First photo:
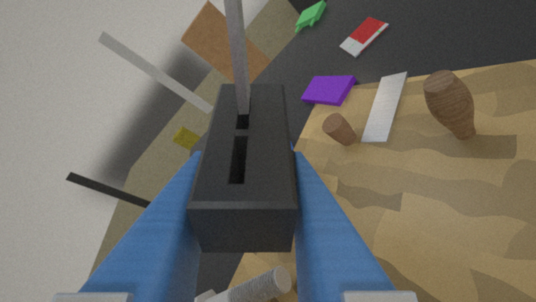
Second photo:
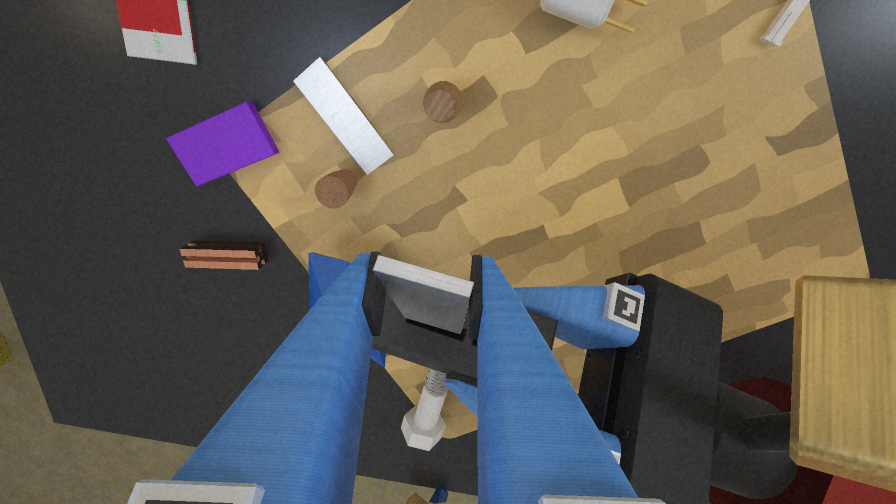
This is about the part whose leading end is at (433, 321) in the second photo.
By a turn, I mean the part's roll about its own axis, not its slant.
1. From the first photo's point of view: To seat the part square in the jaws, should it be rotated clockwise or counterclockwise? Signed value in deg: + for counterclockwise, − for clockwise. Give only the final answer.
+15

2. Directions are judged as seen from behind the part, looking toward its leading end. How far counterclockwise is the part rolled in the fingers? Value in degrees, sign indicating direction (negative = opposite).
-15

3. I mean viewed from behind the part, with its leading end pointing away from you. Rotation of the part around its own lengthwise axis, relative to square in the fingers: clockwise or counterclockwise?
clockwise
